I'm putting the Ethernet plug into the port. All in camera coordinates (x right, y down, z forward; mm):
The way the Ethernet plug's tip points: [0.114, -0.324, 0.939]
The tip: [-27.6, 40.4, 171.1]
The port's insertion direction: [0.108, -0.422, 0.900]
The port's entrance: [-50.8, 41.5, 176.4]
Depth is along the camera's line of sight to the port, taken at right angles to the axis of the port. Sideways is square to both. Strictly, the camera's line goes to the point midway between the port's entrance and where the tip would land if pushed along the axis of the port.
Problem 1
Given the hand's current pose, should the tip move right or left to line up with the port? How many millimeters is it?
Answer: Left, 19.7 mm
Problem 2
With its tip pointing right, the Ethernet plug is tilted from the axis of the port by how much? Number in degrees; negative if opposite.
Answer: 3.0
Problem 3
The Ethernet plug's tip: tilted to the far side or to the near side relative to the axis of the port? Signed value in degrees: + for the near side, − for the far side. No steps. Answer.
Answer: -5.3
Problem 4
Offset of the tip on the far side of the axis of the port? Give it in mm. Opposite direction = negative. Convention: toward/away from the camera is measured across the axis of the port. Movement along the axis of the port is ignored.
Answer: -13.2
